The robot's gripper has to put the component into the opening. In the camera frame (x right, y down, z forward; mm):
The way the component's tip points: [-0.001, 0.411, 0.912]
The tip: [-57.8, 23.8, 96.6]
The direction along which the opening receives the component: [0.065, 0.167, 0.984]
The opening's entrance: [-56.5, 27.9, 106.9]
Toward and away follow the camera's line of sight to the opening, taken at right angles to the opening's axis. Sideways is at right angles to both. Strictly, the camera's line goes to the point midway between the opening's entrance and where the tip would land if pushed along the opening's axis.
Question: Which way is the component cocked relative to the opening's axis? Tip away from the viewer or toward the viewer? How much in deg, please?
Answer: away, 5.7 degrees
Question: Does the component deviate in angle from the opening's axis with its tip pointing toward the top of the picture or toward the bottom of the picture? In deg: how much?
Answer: down, 14.0 degrees
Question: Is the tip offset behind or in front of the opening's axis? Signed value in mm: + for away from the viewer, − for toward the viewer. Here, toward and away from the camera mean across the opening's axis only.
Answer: 0
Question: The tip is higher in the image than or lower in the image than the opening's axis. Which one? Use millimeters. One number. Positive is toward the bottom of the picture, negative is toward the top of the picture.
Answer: -2
